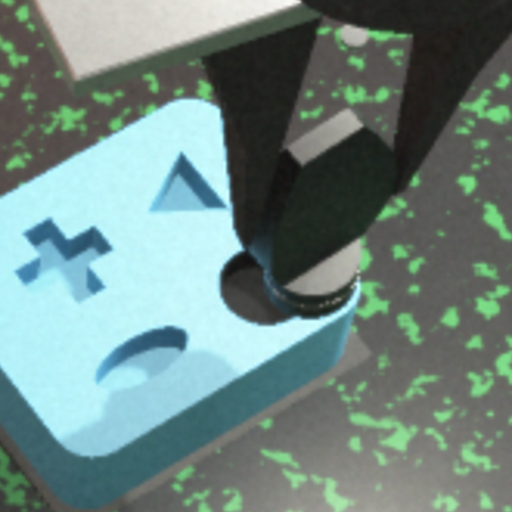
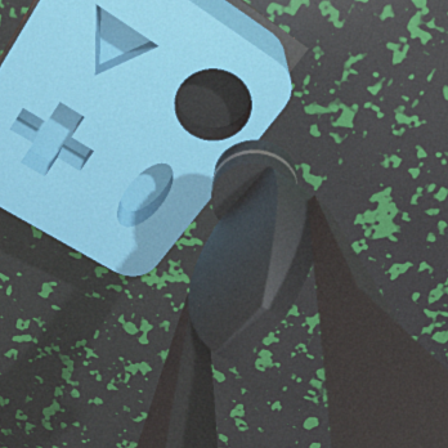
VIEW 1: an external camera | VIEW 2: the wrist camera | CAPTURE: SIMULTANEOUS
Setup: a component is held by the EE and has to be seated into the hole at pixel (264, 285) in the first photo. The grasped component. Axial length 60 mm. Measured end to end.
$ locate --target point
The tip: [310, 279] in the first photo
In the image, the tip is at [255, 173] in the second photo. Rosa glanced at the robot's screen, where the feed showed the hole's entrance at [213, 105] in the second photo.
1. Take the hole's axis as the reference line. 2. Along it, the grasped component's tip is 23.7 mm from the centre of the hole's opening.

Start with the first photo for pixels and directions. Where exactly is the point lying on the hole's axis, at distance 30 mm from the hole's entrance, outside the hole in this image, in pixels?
[279, 215]
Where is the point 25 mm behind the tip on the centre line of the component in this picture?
[315, 224]
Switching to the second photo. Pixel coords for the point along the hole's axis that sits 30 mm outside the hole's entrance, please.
[211, 150]
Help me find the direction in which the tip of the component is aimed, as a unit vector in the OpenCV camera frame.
[0.07, -0.53, 0.84]
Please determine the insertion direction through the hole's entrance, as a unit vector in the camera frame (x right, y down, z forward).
[0.02, -0.46, 0.89]
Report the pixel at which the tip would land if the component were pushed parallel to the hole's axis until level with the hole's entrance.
[252, 136]
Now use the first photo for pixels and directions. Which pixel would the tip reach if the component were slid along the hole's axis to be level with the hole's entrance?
[296, 333]
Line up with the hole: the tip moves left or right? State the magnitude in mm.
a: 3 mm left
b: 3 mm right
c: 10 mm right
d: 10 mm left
d
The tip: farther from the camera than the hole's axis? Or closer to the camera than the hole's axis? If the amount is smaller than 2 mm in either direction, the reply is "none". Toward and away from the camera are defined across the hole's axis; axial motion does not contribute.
Closer
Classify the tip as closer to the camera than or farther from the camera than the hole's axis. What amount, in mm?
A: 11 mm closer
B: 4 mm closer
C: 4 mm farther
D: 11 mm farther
A
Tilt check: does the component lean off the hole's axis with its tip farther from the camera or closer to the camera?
Farther
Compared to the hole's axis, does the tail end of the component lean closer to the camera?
Yes
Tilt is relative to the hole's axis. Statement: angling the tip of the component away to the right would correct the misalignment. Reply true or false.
false
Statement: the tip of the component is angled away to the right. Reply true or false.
true
